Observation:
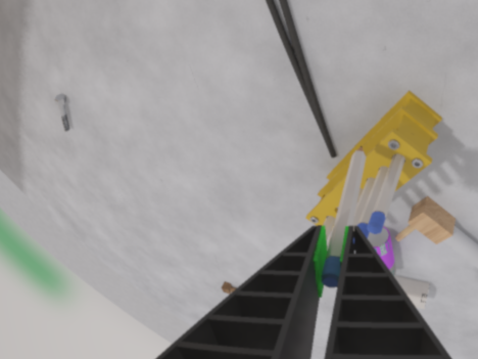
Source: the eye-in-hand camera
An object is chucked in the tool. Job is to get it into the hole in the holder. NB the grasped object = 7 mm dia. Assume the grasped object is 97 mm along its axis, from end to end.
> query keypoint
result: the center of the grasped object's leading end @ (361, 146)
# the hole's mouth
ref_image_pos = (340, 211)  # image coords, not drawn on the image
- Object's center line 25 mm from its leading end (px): (355, 169)
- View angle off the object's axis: 27°
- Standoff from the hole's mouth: 6 mm
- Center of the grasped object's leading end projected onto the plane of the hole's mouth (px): (364, 139)
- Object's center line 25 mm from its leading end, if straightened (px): (347, 176)
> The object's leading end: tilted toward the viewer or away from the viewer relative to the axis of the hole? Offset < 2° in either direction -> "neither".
Away
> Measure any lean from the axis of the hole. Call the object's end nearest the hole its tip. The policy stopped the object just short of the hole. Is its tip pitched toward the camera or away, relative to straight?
Its tip is pitched away from the camera.
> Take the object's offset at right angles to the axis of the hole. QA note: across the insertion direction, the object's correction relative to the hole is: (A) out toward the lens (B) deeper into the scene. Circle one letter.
B
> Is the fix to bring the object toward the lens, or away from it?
Away from the lens, 65 mm.
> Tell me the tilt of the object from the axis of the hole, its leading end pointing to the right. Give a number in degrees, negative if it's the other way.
-6
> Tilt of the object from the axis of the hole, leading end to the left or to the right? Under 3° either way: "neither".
Left
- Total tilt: 15°
